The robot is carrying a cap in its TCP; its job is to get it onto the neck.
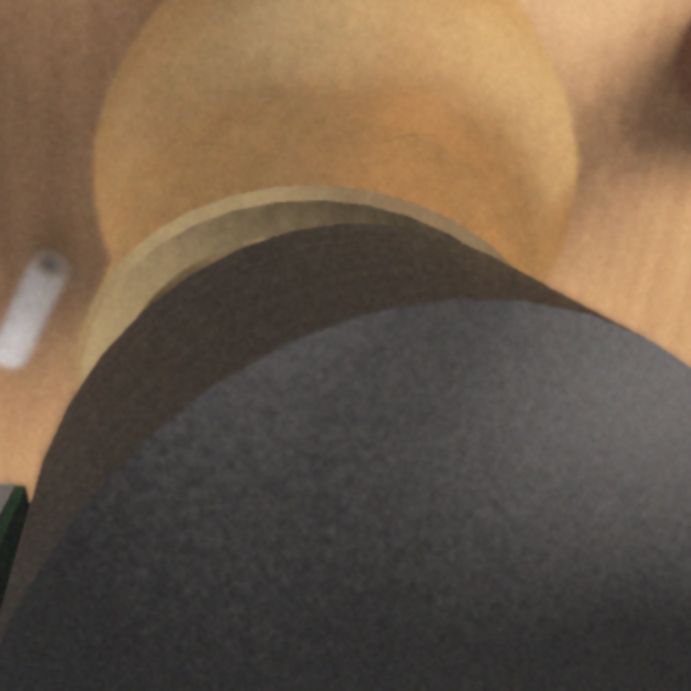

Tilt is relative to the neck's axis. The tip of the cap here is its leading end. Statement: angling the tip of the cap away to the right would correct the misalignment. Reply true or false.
true
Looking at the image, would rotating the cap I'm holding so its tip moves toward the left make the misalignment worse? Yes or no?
Yes
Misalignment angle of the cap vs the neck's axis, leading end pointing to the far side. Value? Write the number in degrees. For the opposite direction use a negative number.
24
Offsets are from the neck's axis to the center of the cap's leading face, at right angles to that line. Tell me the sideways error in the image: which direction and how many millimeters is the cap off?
Right, 3.7 mm
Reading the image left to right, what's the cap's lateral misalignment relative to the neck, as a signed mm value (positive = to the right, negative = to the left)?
+3.7 mm
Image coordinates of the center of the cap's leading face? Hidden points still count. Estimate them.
(348, 530)
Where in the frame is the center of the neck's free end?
(317, 404)
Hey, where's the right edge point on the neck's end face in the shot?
(551, 415)
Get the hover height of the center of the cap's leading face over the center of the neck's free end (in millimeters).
15.4
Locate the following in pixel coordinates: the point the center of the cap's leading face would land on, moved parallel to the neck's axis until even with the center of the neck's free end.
(352, 405)
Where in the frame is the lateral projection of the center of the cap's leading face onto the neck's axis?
(307, 529)
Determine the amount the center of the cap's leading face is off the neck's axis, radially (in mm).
3.7
